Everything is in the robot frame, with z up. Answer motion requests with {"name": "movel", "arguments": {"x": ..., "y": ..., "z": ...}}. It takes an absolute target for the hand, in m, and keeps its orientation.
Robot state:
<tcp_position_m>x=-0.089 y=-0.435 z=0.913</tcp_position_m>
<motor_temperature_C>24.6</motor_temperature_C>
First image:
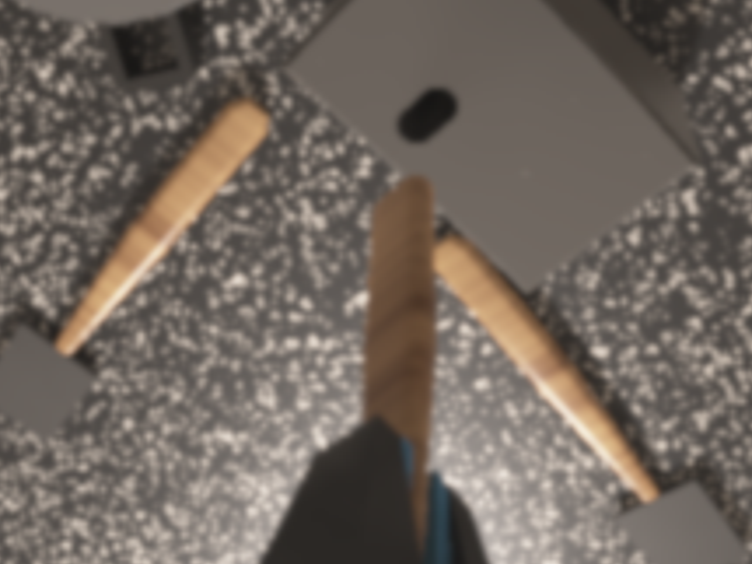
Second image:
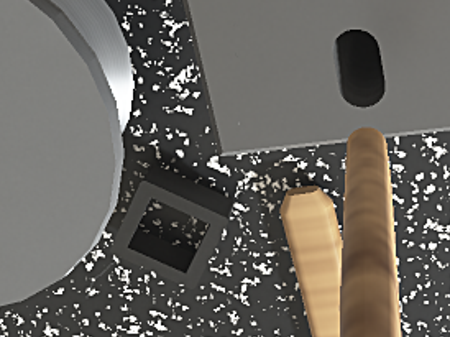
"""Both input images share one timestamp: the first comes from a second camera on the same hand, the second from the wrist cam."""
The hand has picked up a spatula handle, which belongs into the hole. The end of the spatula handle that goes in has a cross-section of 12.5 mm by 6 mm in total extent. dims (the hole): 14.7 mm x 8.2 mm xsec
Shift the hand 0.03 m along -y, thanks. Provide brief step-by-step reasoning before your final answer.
Now at x=-0.089 y=-0.435 z=0.913
Move by x=0.000 y=-0.030 z=0.000
x: -0.089 + 0.000 = -0.089
y: -0.435 - 0.030 = -0.465
z: 0.913 + 0.000 = 0.913
So: {"name": "movel", "arguments": {"x": -0.089, "y": -0.465, "z": 0.913}}
